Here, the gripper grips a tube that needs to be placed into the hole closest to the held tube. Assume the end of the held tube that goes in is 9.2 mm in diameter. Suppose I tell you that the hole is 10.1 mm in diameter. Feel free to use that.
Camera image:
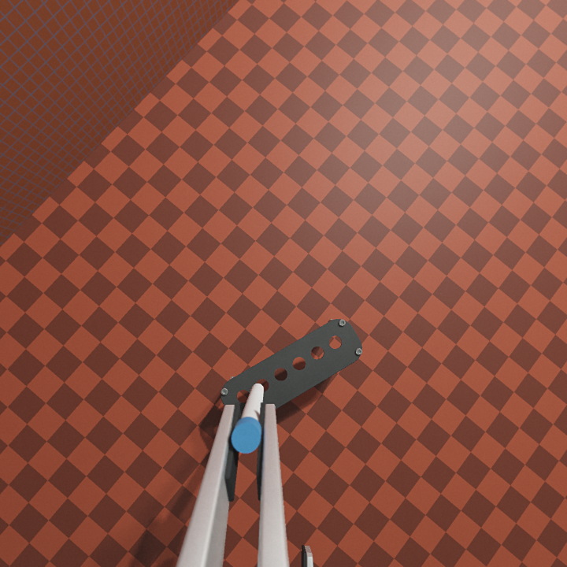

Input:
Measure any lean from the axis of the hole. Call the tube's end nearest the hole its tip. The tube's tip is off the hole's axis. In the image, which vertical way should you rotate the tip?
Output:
Up
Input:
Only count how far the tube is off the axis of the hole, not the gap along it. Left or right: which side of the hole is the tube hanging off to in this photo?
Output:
left
